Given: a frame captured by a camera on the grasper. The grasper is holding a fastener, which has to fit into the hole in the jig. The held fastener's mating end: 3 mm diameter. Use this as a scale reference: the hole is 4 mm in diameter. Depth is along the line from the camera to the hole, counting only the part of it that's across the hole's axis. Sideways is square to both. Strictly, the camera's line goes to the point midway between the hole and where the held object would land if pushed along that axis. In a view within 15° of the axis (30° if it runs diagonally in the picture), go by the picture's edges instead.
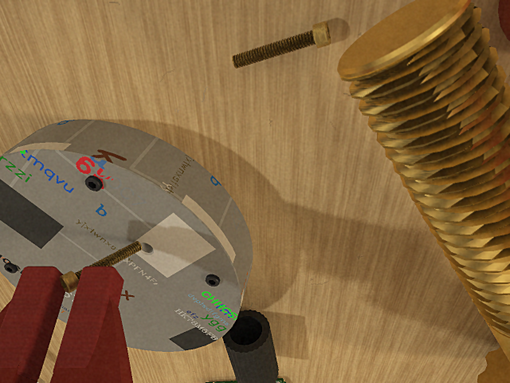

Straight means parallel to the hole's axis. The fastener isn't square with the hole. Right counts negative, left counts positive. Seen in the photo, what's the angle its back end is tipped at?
27.8°
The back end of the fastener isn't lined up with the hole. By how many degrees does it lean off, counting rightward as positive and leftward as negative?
-27.8°
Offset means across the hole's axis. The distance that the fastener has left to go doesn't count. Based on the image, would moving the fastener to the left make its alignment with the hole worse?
Yes
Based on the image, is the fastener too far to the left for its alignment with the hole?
Yes
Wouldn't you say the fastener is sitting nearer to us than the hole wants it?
Yes
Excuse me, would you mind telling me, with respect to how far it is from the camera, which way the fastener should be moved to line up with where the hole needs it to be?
Farther from the camera
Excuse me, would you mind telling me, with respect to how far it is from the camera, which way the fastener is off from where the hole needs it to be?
Too near the camera
